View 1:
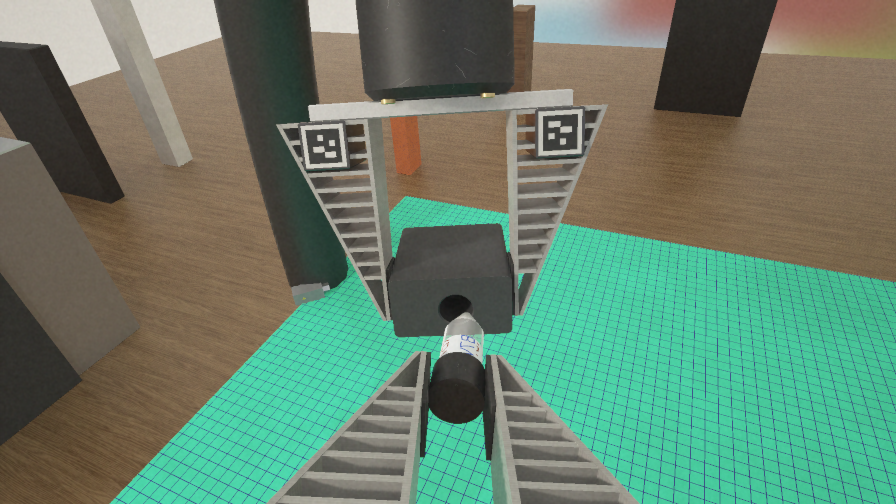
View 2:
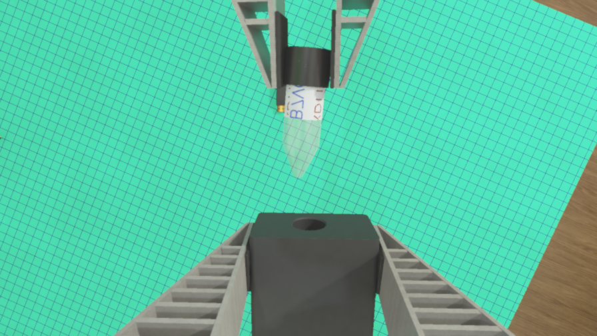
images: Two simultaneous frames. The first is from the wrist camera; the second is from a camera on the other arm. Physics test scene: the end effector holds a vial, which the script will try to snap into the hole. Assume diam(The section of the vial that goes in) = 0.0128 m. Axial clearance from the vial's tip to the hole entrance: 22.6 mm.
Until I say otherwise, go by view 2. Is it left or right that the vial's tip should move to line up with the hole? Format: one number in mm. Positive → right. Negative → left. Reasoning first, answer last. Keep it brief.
Tip at (297, 176), hole at (309, 223)
Gap along the axis ≈ 22.6 mm
Pushed straight in, it lands at (297, 235)
Its miss has a component of 11.6 px left
Scale that way ≈ 2.57 px/mm
Offset = 11.6 / 2.57 = 4.5 mm
Answer: 4.5
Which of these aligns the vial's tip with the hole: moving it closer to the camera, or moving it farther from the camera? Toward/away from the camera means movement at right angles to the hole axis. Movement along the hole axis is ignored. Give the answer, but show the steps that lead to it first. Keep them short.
View 2: tip at (297, 176), hole at (309, 223)
View 1: tip at (466, 316), hole at (456, 309)
Let g be the gap along the axis, d the offset away from view 2's camera, and s the offset to the right in view 2
s ≈ -4.5 mm
In view 2 it looks 16.5 mm out along the axis: 0.93 g + 0.37 d + 0.01 s = 16.5
In view 1 it looks 2.1 mm out along the axis: 0.56 g + 0.83 d + 0.06 s = 2.1
Solving: g = 22.8 mm, d = -12.5 mm
Answer: Farther
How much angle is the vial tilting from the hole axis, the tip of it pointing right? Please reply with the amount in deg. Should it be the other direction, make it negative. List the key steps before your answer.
Tip at (297, 176)
30 mm back along its center line: (305, 90)
If it were straight, that would be at (298, 89)
The difference has a component of 6.6 px right
At about 2.98 px/mm, that's 6.6 / 2.98 = 2.2 mm
Its tail end leans asin(2.2 / 30) = 4° that way, so its tip points left
Answer: -4
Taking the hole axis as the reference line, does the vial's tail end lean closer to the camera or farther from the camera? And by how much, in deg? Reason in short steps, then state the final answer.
If it were straight, the vial would be seen about 77° from end-on
It's seen about 74° from end-on
Its tail end leans 77 - 74 = 3° closer to the camera, so its tip points farther from the camera
Answer: 3° closer
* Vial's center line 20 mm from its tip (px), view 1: (462, 350)
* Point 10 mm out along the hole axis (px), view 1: (455, 324)
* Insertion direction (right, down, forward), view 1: [0.03, -0.45, 0.89]
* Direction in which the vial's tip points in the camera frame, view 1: [0.10, -0.41, 0.91]
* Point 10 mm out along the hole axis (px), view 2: (309, 199)
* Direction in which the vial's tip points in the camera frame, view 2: [-0.08, 0.96, 0.26]
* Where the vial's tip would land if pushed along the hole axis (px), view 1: (465, 282)
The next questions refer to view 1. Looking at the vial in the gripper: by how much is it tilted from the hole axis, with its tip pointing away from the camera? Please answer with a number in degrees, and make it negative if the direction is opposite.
3
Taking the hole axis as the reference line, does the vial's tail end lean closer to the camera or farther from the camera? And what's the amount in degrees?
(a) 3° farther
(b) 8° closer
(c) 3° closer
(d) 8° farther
c
